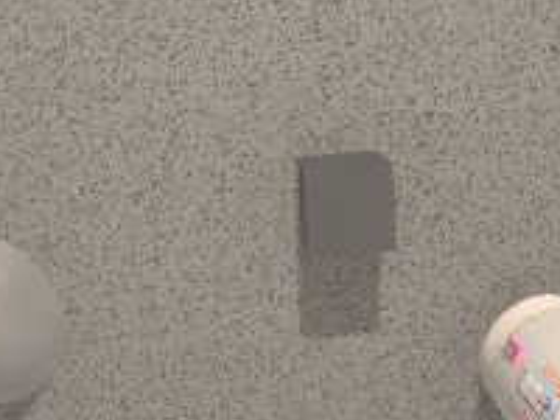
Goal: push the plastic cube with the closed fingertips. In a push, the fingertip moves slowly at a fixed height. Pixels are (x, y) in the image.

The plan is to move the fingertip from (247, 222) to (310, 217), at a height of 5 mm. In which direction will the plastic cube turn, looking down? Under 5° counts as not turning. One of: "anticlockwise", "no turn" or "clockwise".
anticlockwise
